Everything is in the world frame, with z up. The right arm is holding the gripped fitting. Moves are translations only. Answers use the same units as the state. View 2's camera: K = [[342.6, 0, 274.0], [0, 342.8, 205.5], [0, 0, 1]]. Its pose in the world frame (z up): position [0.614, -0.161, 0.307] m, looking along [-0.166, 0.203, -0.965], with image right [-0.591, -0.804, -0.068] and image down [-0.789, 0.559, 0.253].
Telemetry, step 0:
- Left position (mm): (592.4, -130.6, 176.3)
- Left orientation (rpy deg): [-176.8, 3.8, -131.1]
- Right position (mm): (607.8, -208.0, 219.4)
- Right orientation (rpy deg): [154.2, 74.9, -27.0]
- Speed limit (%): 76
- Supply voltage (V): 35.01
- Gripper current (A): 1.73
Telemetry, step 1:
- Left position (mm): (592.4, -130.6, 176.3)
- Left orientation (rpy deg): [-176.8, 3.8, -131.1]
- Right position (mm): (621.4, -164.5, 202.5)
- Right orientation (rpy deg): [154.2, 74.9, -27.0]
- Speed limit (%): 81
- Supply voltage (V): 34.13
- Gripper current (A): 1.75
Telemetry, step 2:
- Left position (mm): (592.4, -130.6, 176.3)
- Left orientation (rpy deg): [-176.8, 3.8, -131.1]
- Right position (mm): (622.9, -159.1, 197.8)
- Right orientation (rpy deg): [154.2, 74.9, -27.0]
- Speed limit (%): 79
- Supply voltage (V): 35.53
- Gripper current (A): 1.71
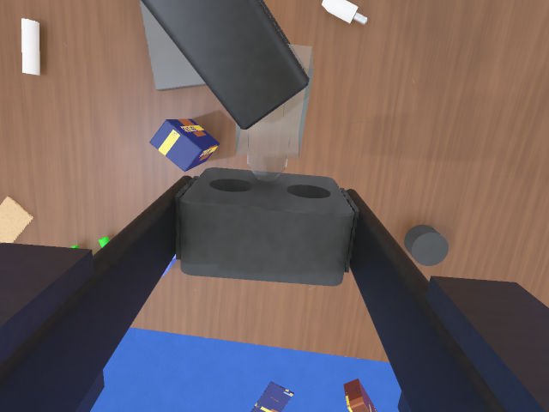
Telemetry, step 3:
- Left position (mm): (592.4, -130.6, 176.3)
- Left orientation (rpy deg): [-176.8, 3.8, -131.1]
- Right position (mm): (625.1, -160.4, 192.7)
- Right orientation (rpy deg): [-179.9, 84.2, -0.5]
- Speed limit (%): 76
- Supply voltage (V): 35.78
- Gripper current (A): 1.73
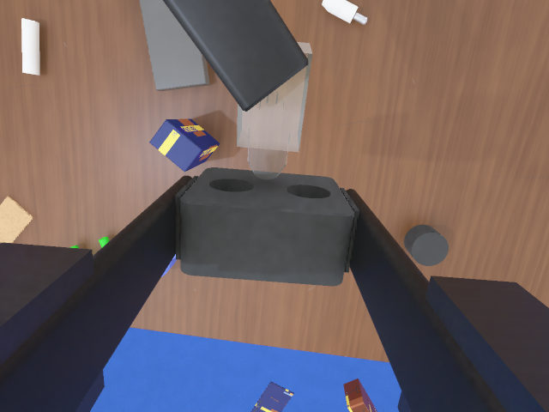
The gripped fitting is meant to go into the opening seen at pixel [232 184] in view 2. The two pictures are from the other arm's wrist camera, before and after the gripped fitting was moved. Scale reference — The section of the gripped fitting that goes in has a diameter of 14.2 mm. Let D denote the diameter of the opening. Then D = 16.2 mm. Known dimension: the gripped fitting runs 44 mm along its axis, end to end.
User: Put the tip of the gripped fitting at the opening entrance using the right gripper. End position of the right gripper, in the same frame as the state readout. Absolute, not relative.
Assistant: (629.4, -149.2, 199.5)

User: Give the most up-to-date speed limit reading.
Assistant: 76%
